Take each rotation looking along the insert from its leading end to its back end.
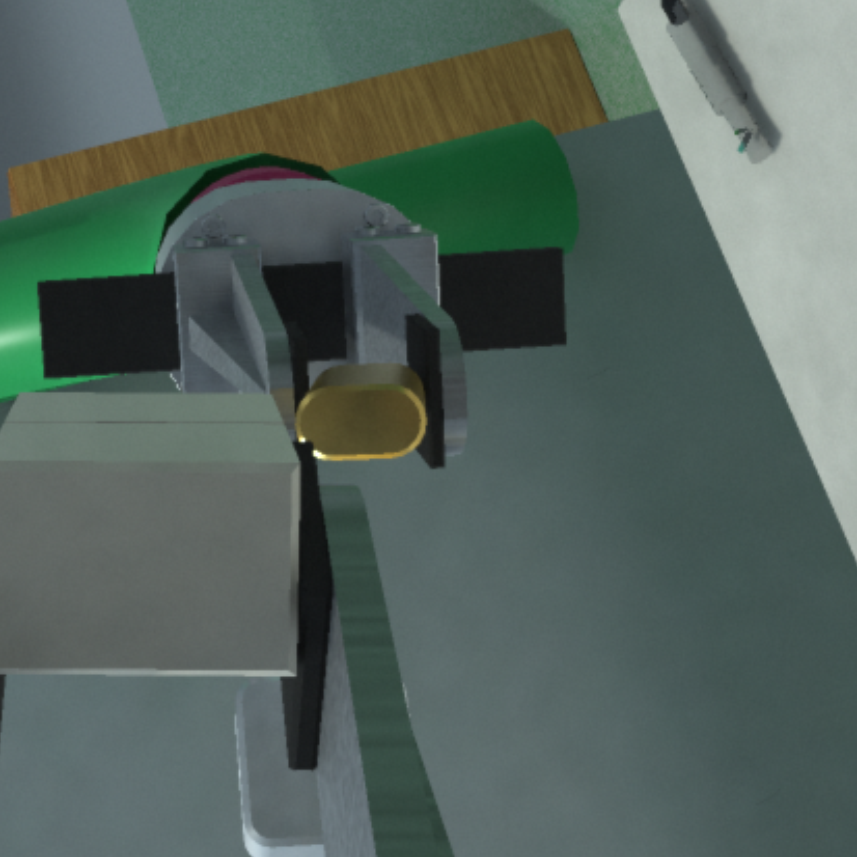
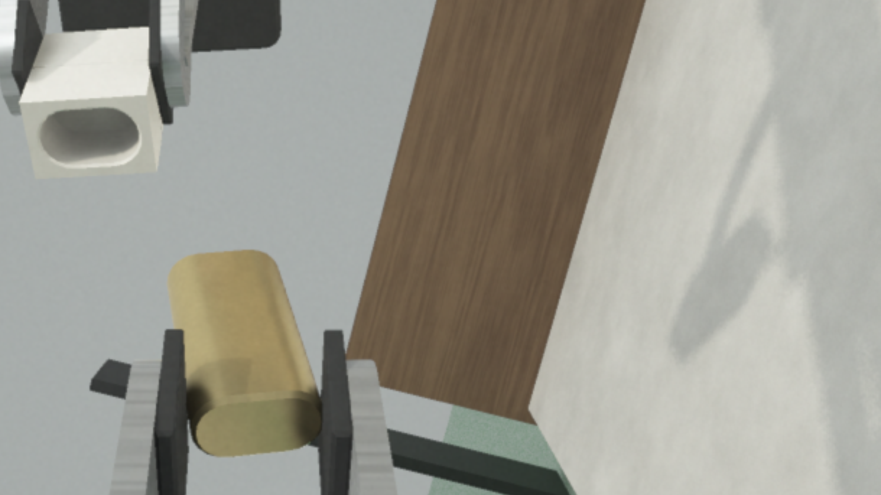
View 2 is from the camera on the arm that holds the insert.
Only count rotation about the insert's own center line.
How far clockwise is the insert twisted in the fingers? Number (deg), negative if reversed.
0
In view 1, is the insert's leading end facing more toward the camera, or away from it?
toward
